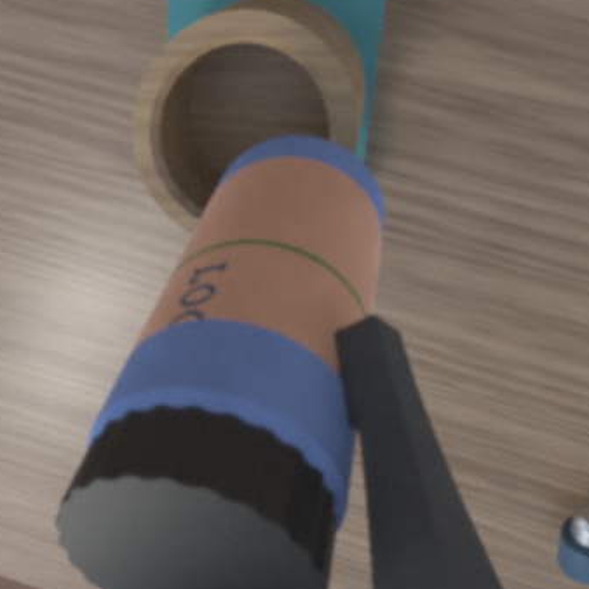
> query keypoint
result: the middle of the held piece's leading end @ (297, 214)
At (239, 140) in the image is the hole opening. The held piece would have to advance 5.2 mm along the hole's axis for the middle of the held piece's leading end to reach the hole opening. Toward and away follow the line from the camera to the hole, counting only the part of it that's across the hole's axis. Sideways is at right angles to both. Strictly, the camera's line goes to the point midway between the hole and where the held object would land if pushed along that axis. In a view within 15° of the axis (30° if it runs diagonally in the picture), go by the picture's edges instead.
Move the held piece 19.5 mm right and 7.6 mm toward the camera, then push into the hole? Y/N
No. That move goes the wrong way. Swing the held piece's tail end 8 degrees toward the camera, pivoting on its leading end. Move the held piece 19.5 mm left and 7.6 mm toward the camera. Then guide it straight in.
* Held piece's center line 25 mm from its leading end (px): (278, 274)
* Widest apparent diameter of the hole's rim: 180 px
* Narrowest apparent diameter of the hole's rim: 171 px
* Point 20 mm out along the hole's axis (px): (221, 165)
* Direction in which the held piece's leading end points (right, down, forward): [0.30, -0.67, 0.68]
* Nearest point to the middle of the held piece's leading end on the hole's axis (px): (235, 146)
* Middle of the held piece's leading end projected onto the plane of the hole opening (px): (299, 207)
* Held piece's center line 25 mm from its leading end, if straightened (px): (282, 258)
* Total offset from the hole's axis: 20.9 mm
